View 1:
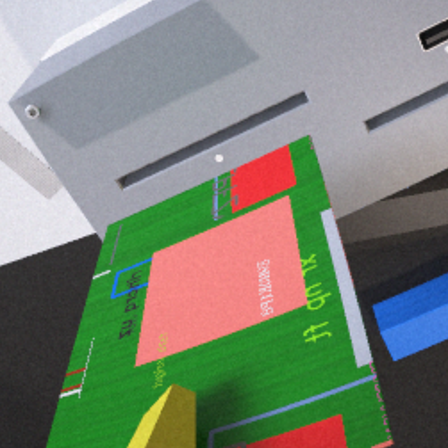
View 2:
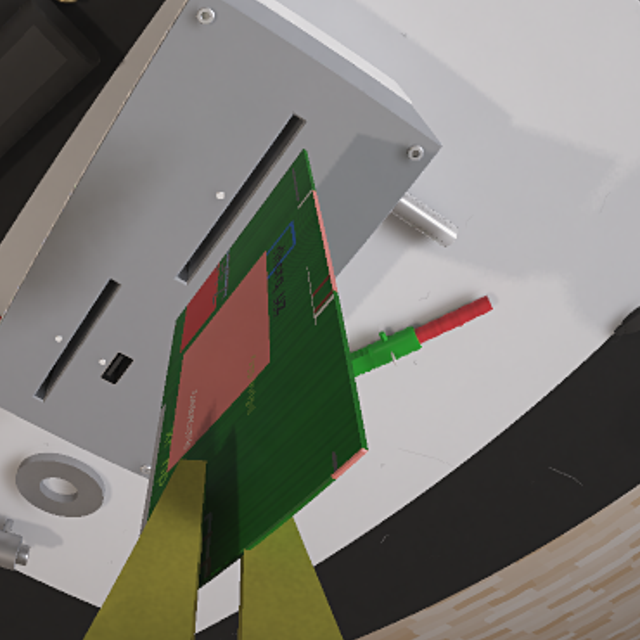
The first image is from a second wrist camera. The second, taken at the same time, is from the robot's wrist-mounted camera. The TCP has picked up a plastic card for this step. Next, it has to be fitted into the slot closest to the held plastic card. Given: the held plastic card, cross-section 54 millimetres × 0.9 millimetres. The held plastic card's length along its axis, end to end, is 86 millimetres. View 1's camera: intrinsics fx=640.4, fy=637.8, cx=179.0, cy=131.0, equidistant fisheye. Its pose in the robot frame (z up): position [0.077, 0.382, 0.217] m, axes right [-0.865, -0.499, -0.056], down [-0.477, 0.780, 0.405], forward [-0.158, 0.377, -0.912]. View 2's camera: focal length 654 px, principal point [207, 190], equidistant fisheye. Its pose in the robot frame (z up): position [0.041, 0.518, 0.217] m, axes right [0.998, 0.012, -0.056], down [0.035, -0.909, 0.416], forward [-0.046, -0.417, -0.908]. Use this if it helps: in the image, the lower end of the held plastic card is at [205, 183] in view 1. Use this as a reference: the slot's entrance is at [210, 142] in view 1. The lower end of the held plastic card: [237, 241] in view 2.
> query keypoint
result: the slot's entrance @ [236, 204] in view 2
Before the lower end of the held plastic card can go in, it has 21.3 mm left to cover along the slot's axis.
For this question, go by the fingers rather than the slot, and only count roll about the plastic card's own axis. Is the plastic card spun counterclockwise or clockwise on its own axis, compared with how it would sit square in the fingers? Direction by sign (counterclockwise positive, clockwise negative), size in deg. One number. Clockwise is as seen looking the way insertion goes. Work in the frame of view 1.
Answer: -31

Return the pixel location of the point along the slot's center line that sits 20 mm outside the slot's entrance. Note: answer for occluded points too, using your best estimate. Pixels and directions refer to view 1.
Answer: [209, 178]

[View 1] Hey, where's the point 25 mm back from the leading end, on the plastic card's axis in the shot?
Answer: [202, 242]

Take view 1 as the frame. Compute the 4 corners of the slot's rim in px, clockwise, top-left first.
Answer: [117, 180], [304, 91], [309, 102], [123, 189]

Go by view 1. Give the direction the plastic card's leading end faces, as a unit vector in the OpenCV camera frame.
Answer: [0.06, -0.41, 0.91]

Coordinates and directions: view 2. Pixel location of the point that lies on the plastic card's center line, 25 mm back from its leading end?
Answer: [234, 302]

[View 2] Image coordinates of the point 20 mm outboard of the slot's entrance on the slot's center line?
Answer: [235, 242]

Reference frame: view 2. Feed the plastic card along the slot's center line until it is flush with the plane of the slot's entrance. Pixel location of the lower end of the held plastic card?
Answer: [238, 201]

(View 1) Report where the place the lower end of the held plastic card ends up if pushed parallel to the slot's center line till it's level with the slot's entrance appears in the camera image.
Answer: [207, 145]
